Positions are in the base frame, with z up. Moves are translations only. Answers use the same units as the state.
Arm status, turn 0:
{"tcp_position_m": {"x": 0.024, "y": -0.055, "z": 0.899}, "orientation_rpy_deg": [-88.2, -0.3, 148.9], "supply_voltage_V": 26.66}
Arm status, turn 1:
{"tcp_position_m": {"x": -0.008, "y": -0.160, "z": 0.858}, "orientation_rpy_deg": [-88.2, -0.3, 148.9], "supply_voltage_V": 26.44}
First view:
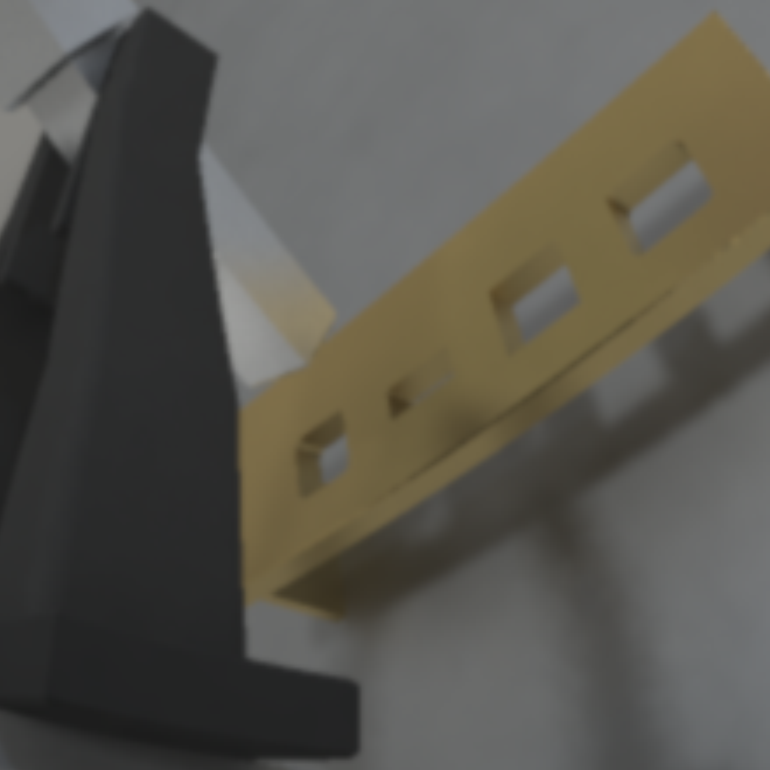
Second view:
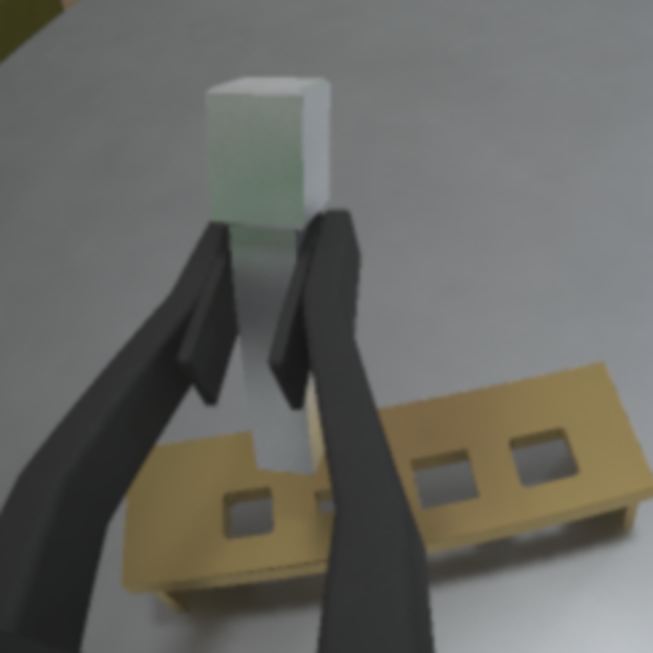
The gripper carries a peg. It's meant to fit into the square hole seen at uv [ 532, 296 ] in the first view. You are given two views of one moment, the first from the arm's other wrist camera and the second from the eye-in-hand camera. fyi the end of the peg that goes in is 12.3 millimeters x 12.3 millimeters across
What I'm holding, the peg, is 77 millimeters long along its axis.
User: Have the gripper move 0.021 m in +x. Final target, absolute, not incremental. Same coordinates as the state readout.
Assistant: {"x": 0.013, "y": -0.160, "z": 0.858}
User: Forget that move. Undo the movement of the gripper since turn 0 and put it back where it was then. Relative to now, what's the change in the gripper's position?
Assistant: {"x": 0.032, "y": 0.105, "z": 0.041}
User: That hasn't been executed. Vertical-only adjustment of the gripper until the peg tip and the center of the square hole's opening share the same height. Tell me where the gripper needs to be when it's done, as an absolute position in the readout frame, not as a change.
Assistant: {"x": -0.008, "y": -0.160, "z": 0.838}
